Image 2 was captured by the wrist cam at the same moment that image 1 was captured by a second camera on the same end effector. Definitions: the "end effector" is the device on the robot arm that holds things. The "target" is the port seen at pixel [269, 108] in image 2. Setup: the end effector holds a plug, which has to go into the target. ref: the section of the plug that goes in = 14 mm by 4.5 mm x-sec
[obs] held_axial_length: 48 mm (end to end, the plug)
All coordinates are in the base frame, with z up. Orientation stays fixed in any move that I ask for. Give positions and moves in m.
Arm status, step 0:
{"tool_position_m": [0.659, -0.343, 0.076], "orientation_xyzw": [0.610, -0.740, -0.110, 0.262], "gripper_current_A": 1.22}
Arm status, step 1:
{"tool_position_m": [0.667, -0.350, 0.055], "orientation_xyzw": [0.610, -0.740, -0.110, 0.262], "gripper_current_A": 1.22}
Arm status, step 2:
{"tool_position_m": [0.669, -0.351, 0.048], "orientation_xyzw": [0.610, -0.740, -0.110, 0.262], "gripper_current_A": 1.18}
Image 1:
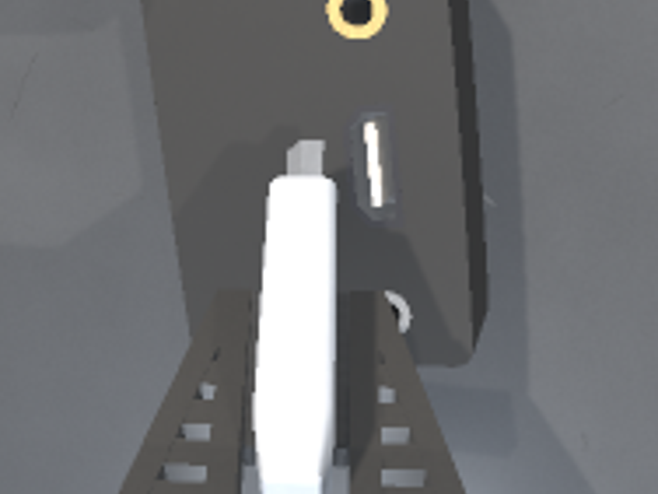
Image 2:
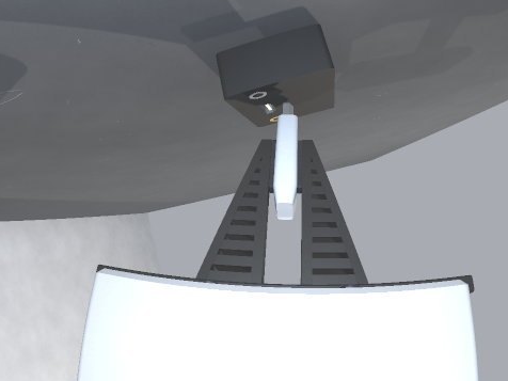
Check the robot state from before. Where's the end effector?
[0.669, -0.351, 0.048]
